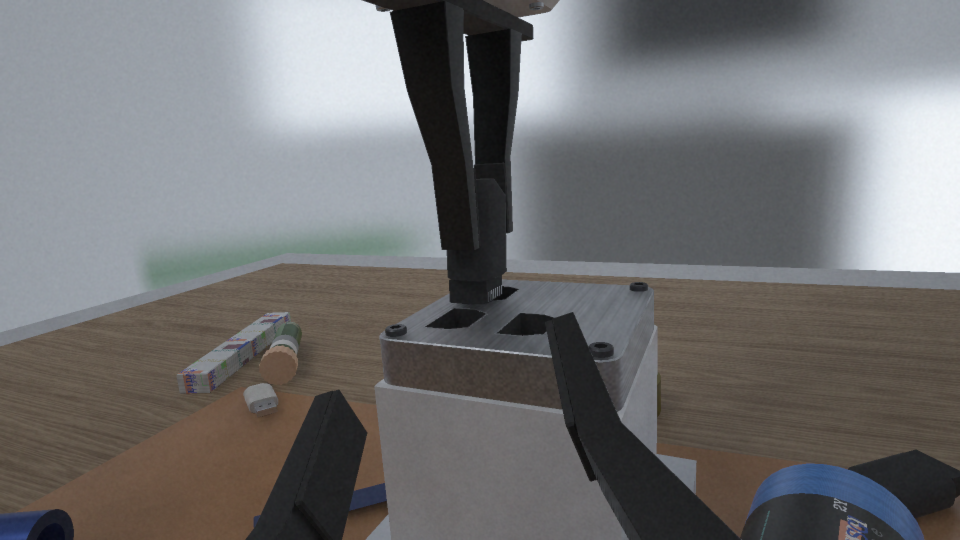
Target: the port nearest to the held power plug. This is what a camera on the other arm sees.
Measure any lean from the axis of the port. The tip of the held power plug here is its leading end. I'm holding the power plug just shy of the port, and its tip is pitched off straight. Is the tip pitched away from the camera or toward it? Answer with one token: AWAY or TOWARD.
TOWARD

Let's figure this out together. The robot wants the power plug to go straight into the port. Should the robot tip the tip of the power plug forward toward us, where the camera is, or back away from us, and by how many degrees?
Back away from us, 1.8 degrees.

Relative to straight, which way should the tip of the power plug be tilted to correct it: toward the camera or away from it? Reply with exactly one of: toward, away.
away

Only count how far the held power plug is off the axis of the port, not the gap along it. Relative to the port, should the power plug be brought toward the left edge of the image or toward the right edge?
It should be brought toward the right edge.

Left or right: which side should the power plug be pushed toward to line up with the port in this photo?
right

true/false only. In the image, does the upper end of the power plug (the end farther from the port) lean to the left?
false

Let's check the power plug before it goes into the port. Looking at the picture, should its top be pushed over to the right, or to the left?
Left

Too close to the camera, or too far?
Too close.

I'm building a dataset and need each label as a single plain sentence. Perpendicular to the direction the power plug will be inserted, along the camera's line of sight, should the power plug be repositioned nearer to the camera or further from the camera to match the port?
It should be repositioned further from the camera.
